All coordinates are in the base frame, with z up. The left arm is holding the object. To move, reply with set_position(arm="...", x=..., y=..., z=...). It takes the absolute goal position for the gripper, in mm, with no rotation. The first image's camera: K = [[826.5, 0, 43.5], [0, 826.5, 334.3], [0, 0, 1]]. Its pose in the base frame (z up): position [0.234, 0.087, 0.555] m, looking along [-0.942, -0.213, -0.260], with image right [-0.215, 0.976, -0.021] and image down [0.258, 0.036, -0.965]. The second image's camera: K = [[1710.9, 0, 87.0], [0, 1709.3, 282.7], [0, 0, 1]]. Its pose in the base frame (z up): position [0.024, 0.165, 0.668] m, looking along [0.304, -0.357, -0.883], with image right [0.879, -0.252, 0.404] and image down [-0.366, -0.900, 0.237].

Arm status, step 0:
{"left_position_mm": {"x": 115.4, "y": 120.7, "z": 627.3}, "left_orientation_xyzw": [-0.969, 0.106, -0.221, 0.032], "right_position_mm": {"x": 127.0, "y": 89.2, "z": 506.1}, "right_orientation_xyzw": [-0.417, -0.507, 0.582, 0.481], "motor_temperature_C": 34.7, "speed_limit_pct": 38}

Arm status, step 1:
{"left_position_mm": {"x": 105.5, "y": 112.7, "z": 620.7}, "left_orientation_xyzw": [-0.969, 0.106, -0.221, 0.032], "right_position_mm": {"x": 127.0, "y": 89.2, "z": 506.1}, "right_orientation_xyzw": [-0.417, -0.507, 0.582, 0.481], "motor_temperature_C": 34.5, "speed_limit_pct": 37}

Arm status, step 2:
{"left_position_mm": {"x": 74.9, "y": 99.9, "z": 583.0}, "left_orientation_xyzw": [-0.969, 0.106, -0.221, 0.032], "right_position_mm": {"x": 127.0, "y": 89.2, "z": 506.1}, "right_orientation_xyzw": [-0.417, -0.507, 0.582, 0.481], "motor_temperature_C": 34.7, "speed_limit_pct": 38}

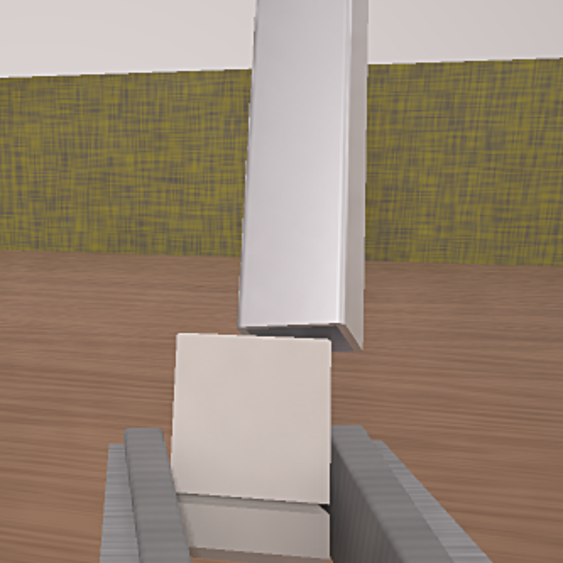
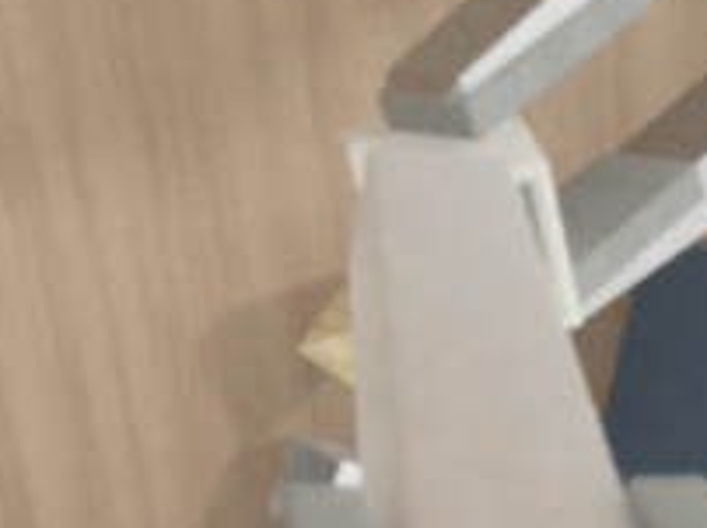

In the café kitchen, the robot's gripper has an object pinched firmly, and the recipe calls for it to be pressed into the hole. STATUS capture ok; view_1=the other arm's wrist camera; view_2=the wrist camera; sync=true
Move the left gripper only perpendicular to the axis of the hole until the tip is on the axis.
set_position(arm="left", x=78.3, y=92.3, z=584.8)
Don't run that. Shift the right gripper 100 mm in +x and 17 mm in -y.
set_position(arm="right", x=227.0, y=72.2, z=506.1)
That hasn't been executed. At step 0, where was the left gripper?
{"x": 115.4, "y": 120.7, "z": 627.3}
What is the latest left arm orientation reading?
[-0.969, 0.106, -0.221, 0.032]
